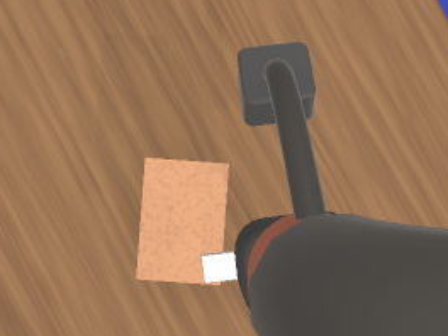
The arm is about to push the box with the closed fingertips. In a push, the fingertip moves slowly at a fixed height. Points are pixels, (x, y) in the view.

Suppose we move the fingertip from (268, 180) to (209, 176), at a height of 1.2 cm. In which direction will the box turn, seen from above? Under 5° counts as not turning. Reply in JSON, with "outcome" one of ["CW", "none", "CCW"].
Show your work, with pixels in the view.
In the view, it goes mostly left.
The center of mass is at (183, 224).
The push's line passes above the center of mass.
Pushing left, above the center of mass, turns it counterclockwise.
Answer: {"outcome": "CCW"}
